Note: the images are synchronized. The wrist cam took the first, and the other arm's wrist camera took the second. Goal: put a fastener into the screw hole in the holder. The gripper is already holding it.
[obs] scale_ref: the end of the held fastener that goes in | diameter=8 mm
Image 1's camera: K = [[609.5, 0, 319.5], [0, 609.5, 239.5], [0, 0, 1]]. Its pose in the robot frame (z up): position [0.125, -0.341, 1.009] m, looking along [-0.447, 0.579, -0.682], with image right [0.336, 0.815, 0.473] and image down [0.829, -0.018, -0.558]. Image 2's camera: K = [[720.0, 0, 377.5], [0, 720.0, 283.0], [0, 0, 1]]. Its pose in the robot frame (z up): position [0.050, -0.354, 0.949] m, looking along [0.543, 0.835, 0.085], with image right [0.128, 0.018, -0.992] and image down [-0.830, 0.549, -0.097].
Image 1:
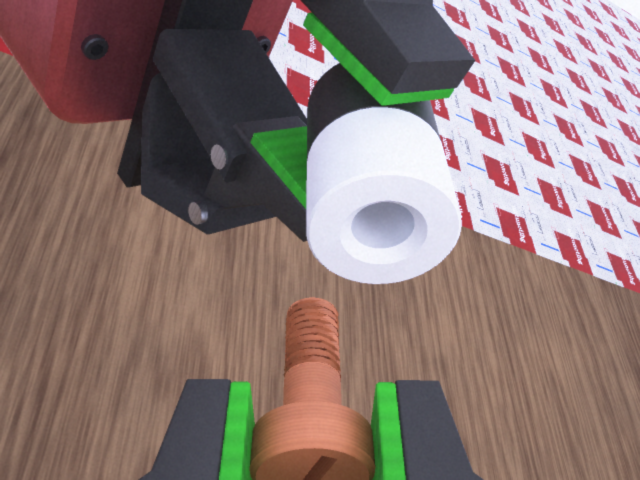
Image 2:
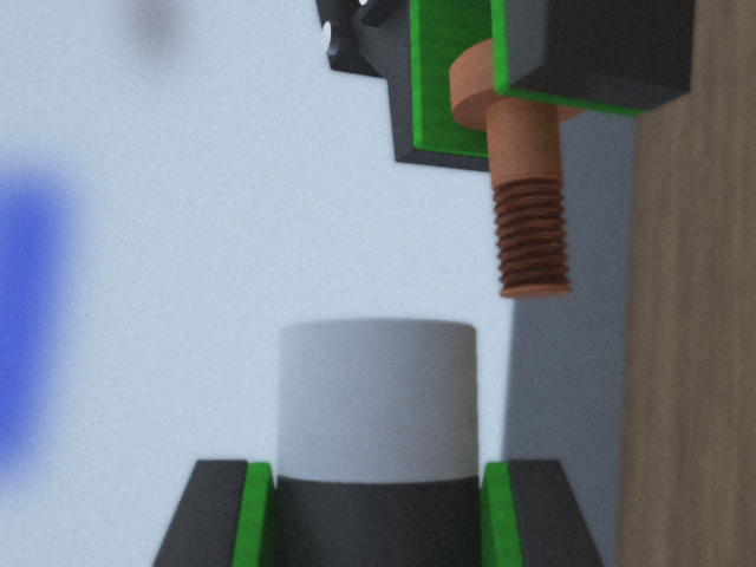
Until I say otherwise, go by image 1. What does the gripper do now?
Tilt the fastener's tail end 3.0° away from the camera, pivoting on its tip. Move the fastener 11.1 mm right and 13.0 mm toward the camera. Then slide it straight in.
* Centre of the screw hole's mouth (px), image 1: (383, 233)
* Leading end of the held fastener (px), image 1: (312, 314)
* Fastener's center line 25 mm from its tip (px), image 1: (312, 468)
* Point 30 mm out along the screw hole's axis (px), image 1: (408, 430)
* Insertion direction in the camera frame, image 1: [-0.01, -0.69, 0.72]
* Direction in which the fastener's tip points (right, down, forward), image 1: [-0.01, -0.66, 0.75]
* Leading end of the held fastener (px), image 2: (535, 295)
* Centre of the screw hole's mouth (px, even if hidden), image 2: (377, 326)
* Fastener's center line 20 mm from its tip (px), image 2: (521, 114)
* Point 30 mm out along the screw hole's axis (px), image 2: (377, 70)
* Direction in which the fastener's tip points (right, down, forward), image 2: [0.05, 0.99, -0.13]
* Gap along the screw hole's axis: 3.1 mm
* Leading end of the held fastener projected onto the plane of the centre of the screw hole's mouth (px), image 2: (536, 323)
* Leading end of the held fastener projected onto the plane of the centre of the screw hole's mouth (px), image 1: (312, 298)
